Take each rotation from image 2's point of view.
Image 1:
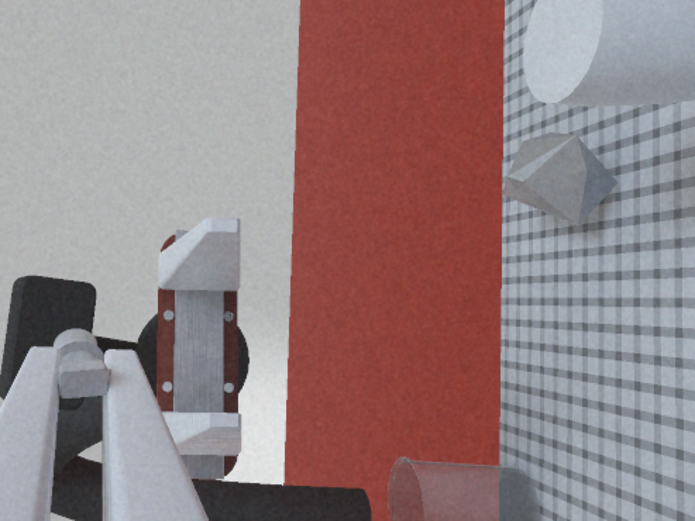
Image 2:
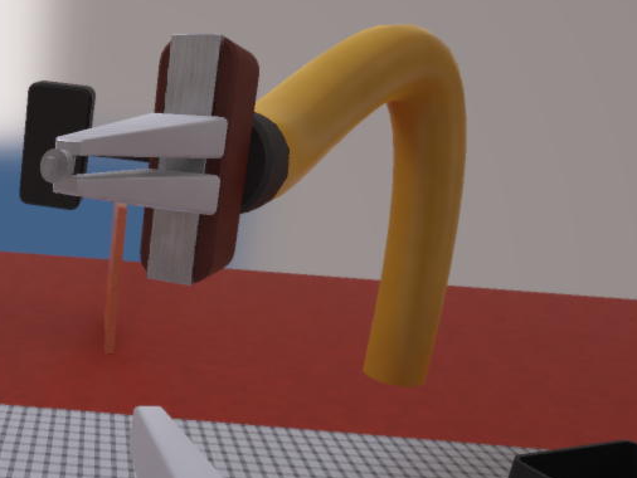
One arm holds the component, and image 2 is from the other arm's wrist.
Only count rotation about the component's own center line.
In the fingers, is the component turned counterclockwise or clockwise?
Clockwise
